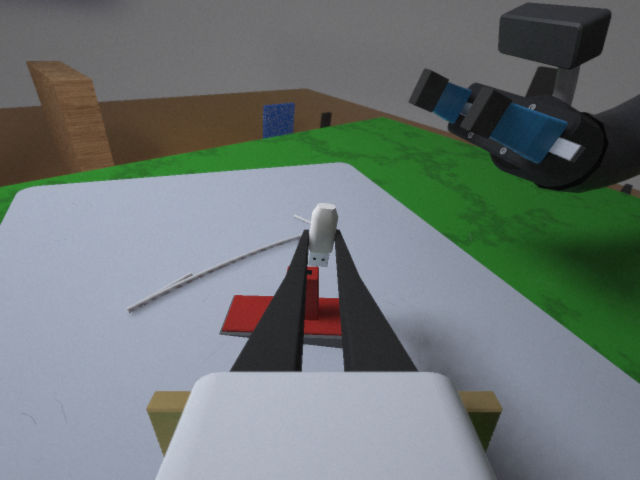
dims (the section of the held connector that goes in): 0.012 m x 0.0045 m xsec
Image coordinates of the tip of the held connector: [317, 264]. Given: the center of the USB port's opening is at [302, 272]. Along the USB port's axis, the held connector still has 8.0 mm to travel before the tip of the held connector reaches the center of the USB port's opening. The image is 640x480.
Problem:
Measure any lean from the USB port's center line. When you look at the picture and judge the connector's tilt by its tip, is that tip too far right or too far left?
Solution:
The tip is too far left.

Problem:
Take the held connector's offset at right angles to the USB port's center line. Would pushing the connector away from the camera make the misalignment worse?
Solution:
No

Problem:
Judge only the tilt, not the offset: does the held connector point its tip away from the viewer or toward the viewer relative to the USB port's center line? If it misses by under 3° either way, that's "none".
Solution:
none

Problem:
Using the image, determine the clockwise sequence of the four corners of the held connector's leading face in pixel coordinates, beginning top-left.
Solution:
[308, 261], [327, 263], [327, 267], [308, 265]

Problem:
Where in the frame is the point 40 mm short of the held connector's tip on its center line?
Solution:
[326, 208]

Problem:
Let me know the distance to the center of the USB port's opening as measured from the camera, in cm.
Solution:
21.1 cm

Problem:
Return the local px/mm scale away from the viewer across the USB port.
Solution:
1.0

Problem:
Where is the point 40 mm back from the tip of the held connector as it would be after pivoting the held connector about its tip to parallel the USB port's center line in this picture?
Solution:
[317, 208]

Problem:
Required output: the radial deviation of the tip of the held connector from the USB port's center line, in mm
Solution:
10.2 mm
